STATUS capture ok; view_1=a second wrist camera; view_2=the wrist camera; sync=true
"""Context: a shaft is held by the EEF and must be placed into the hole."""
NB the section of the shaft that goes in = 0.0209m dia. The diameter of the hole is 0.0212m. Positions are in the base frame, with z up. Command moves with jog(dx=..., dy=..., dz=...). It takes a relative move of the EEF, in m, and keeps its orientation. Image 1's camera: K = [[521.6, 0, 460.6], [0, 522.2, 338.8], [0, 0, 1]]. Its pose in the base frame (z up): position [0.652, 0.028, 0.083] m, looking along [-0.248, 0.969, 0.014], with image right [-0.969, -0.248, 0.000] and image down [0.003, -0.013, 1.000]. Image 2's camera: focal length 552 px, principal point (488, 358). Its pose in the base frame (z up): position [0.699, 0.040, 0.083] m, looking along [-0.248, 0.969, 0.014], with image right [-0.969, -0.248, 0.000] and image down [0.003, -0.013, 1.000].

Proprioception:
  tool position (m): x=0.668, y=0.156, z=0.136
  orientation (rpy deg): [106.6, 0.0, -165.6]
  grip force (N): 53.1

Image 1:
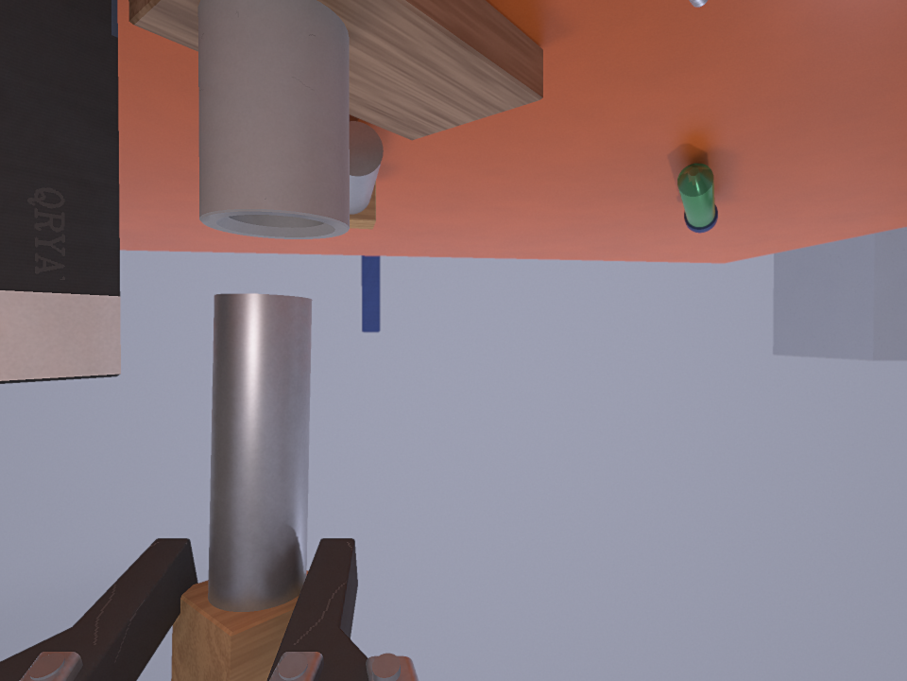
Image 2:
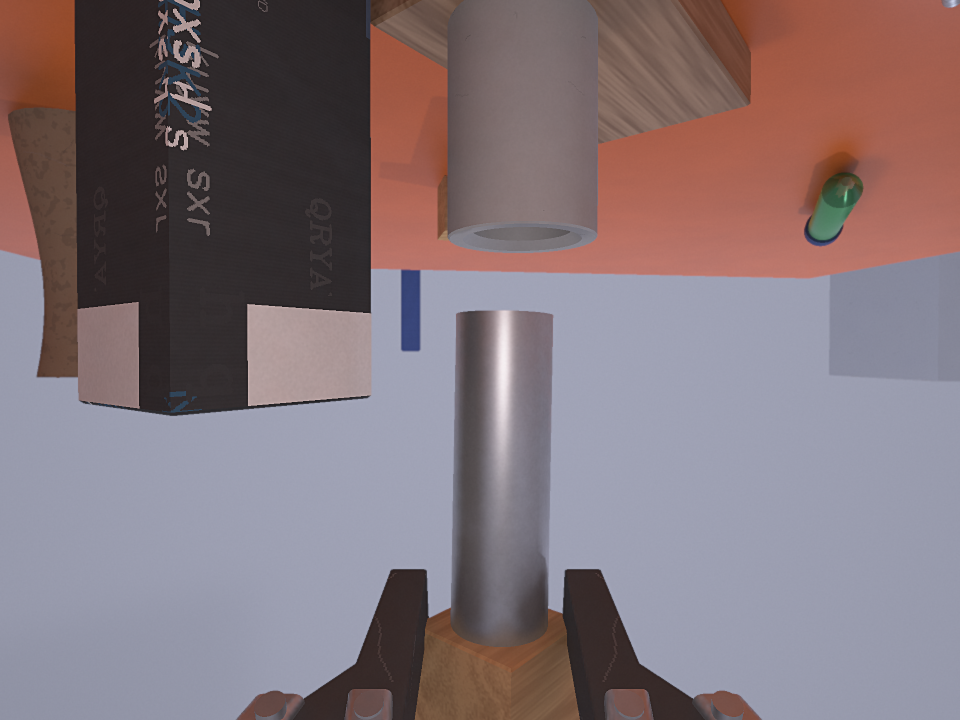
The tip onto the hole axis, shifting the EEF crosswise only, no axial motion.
jog(dx=-0.003, dy=-0.002, dz=0.000)
